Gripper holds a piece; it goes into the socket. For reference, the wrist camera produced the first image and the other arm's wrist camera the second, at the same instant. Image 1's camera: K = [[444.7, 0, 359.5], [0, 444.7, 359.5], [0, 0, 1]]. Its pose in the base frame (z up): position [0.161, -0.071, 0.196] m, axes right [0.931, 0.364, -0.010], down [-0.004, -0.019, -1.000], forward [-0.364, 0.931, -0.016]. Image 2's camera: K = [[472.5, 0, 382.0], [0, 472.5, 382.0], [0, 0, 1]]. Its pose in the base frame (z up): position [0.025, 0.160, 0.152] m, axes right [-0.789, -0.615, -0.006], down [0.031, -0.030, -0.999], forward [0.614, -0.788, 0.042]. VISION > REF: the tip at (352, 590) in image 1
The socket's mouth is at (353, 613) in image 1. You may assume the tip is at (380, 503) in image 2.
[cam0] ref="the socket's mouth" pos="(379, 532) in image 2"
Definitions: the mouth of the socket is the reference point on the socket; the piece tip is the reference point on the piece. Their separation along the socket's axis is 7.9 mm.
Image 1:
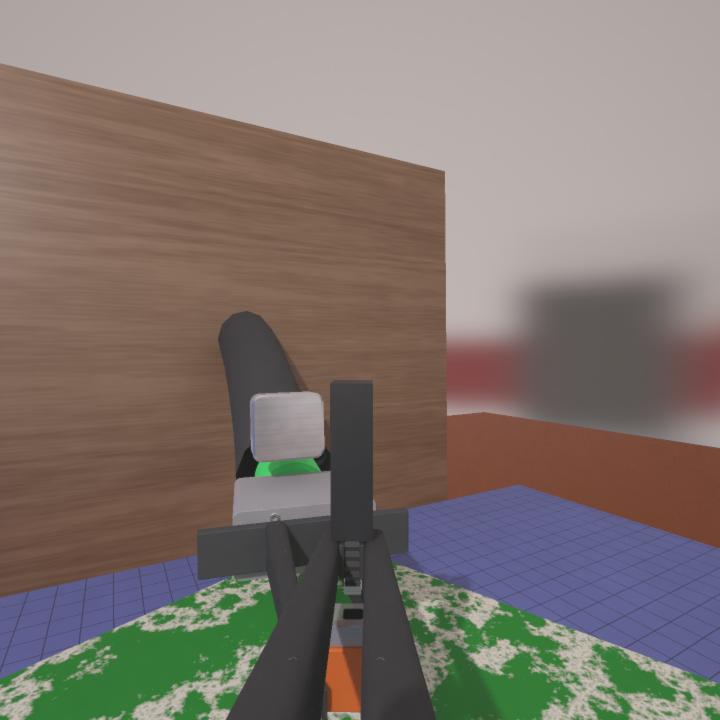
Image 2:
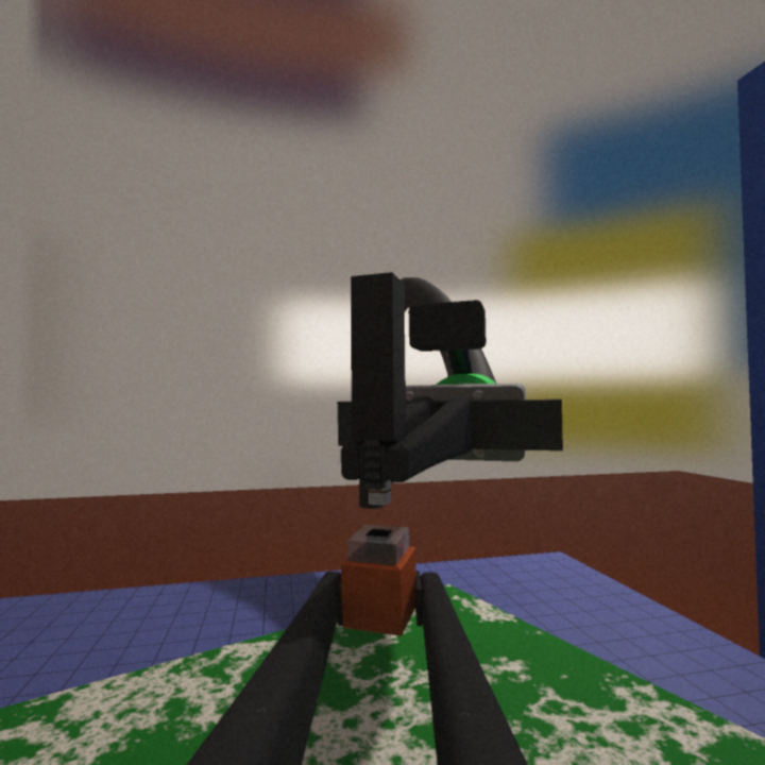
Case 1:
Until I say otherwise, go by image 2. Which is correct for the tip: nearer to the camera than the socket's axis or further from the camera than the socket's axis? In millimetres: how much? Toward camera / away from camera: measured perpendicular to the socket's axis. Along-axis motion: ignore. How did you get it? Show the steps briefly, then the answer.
Image 2: tip at (380, 503), socket at (379, 532)
Image 1: tip at (352, 590), socket at (353, 613)
Let g be the gap along the axis, d the offset away from image 2's camera, and s the offset to the right in image 2
s ≈ 0.5 mm
In image 2 it looks 8.0 mm out along the axis: 0.95 g + 0.31 d = 8.0
In image 1 it looks 6.3 mm out along the axis: 0.89 g - 0.44 d - 0.13 s = 6.3
Solving: g = 7.9 mm, d = 1.5 mm
=> Further, 1.5 mm
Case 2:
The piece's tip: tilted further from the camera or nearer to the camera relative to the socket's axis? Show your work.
If it were straight, the piece would be seen about 75° from end-on
It's seen about 79° from end-on
Its tail end leans 79 - 75 = 4° further from the camera, so its tip points nearer to the camera
=> Nearer
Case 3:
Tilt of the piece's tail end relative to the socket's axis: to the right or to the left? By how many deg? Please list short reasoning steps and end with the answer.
Tip at (380, 503)
50 mm back along its center line: (378, 327)
If it were straight, that would be at (375, 326)
The difference has a component of 3.1 px to the right
At about 3.5 px/mm, that's 3.1 / 3.5 = 0.9 mm
Its tail end leans asin(0.9 / 50) = 1° that way, so its tip points to the left
=> Right, 1 degree
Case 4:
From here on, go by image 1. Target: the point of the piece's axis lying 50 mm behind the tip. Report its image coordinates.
(352, 427)
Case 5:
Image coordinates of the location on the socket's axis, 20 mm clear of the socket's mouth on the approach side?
(352, 548)
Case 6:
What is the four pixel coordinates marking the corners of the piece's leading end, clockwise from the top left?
(345, 585), (361, 585), (361, 594), (344, 594)
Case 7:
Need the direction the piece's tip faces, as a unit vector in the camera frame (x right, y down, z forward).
[0.00, 1.00, 0.03]
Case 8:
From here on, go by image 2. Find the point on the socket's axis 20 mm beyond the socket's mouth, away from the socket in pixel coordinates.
(377, 461)
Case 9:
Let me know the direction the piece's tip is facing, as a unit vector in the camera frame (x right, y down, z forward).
[0.01, 1.00, -0.06]
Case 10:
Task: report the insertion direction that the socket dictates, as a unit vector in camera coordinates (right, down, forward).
[0.02, 1.00, 0.01]
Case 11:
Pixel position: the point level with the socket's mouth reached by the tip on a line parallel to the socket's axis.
(380, 530)
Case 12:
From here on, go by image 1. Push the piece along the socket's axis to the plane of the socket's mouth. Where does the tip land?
(353, 616)
